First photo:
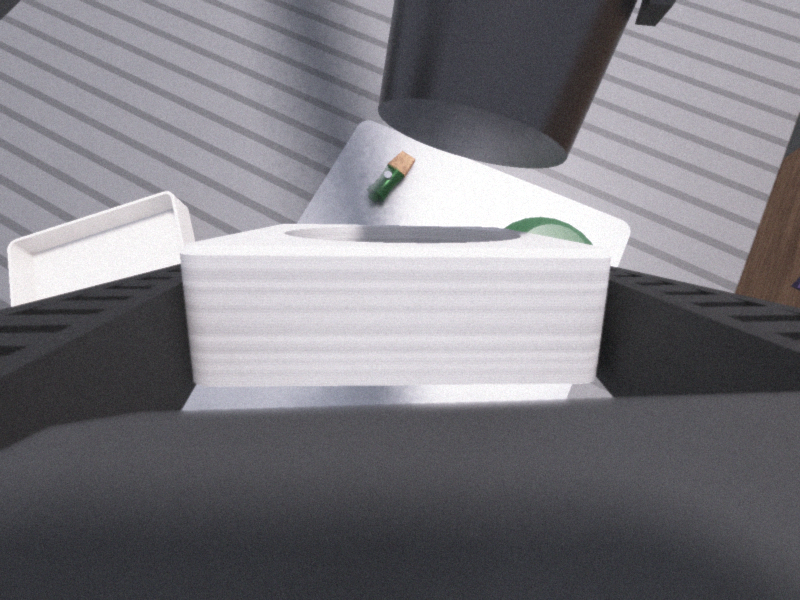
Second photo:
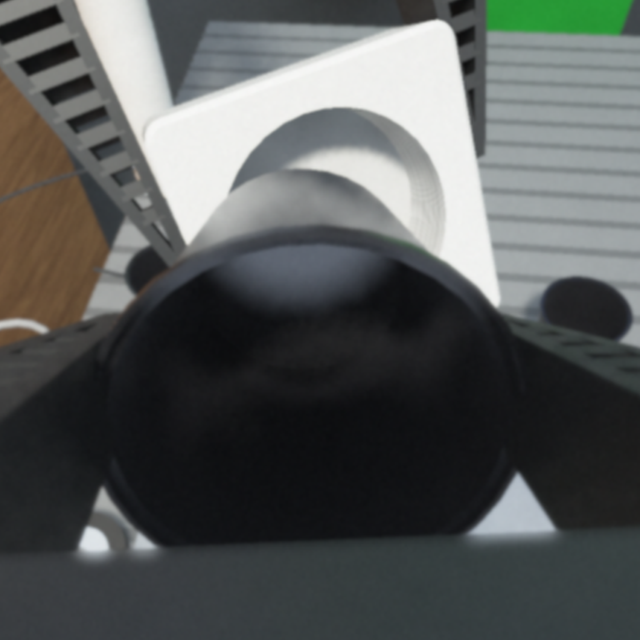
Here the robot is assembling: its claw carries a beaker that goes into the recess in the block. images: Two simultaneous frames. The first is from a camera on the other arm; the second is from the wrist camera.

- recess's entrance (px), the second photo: (339, 233)
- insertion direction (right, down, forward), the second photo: [-0.28, -0.40, 0.87]
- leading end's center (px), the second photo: (302, 278)
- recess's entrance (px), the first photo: (402, 232)
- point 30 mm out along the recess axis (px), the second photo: (381, 263)
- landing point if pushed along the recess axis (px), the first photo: (464, 233)
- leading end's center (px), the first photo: (469, 138)
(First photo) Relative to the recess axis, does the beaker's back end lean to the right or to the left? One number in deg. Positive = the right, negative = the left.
14
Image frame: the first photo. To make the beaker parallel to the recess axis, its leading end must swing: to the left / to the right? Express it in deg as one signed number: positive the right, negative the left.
14
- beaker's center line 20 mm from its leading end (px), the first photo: (493, 55)
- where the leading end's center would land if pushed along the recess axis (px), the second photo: (278, 252)
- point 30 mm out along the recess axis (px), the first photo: (404, 110)
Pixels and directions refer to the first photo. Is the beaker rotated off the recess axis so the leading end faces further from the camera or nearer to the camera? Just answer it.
nearer
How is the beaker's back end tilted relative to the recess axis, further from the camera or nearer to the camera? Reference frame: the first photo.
further
